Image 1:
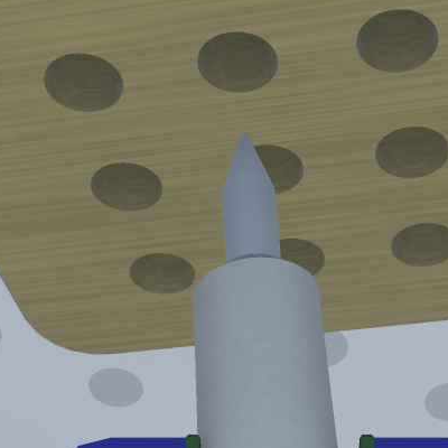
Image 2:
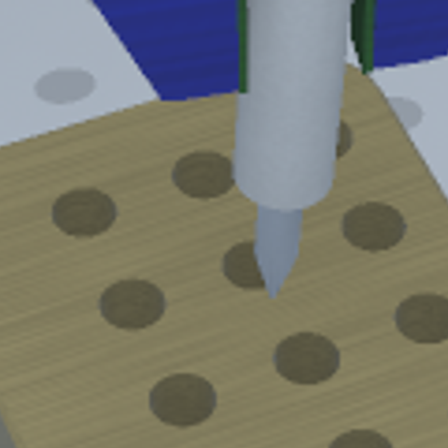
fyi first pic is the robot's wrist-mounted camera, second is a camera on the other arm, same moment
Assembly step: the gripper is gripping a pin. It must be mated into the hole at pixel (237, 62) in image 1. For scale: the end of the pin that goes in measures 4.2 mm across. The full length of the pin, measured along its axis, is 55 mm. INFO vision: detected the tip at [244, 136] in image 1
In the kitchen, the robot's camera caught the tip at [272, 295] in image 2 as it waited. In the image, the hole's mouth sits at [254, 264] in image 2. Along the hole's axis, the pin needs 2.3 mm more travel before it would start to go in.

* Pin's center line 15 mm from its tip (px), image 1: [254, 276]
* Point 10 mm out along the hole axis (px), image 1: [234, 151]
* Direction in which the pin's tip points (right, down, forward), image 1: [-0.07, -0.75, 0.66]
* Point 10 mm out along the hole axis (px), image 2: [252, 196]
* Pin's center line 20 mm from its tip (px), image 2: [285, 149]
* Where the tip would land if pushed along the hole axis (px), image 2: [272, 310]
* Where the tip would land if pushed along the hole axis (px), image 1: [244, 117]

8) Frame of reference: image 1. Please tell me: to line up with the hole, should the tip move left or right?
Left

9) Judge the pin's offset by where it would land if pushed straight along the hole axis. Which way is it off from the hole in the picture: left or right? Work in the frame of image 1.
Right

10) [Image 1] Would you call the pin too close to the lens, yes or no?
No

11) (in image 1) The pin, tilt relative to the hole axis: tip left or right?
Left
